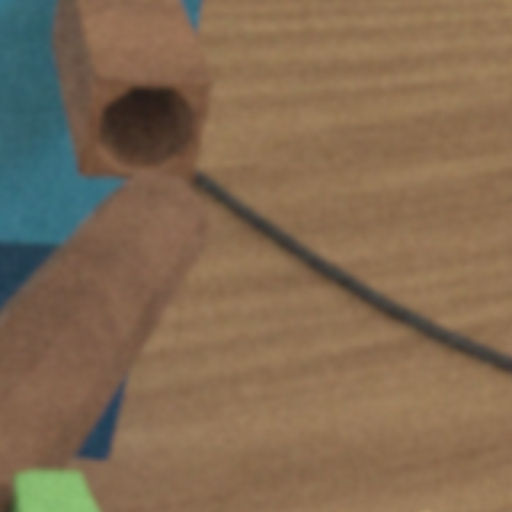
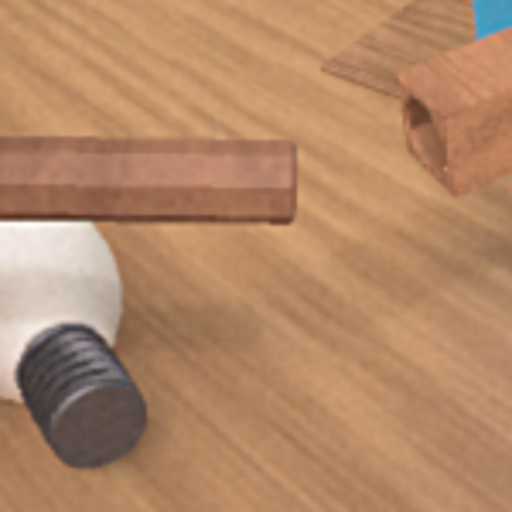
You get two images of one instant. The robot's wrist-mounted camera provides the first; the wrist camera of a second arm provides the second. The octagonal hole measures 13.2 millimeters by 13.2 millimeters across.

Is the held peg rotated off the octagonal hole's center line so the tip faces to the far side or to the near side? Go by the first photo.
Far side
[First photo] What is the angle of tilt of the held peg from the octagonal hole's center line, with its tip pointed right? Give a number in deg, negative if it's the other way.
17
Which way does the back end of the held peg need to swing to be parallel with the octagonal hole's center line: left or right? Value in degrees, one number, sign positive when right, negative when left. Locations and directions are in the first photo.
17
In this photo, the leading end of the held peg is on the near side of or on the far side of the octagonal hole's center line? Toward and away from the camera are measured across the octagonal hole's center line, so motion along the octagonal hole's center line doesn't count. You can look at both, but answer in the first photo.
Near side
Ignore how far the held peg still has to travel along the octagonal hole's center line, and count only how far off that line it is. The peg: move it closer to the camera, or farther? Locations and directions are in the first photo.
Farther
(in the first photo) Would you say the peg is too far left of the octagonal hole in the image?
Yes
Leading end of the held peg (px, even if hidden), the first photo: (156,220)
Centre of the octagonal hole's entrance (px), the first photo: (146,130)
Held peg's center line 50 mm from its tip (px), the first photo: (36,377)
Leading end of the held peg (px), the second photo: (295,182)
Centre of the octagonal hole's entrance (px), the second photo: (424,135)
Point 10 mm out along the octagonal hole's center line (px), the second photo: (372,158)
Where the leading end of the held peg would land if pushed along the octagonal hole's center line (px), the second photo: (417,129)
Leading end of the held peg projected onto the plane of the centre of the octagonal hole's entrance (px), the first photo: (131,129)
